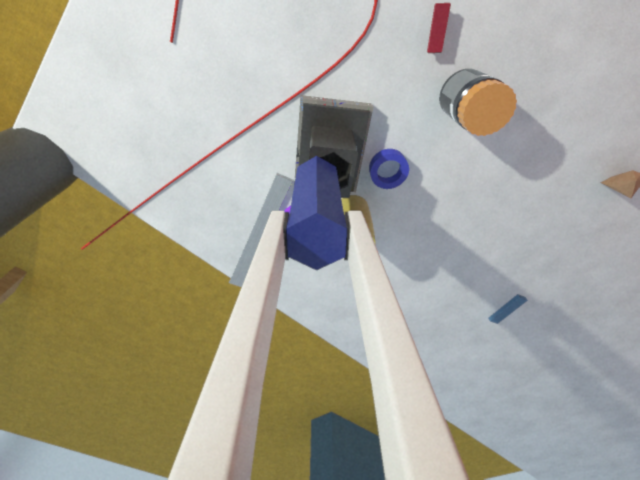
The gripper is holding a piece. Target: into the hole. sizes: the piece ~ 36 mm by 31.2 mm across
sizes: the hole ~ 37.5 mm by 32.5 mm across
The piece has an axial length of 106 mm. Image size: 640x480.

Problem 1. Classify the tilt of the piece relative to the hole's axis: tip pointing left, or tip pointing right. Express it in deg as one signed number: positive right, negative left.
-1.0
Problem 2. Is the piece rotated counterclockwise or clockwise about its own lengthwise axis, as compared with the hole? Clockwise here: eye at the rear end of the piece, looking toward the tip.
counterclockwise
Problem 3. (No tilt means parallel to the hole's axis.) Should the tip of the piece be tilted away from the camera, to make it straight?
No
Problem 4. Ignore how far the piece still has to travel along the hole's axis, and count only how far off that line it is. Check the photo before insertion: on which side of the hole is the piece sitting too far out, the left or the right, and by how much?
The left, 12 mm
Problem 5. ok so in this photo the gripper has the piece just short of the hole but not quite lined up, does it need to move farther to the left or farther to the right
farther to the right
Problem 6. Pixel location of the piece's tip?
x=316, y=177
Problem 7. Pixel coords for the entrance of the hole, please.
x=330, y=173
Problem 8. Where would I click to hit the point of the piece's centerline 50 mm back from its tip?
x=316, y=201
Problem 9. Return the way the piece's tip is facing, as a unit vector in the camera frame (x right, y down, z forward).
[0.00, -0.50, 0.87]
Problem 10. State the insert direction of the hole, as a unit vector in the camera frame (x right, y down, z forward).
[0.02, -0.60, 0.80]
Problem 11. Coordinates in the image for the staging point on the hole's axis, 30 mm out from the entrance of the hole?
x=331, y=190
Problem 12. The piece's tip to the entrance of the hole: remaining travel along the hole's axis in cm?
0.8 cm
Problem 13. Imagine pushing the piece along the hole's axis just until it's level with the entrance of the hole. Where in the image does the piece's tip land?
x=316, y=173
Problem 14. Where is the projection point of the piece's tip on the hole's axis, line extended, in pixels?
x=331, y=178
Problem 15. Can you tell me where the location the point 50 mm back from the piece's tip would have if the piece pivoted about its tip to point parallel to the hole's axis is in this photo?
x=315, y=209
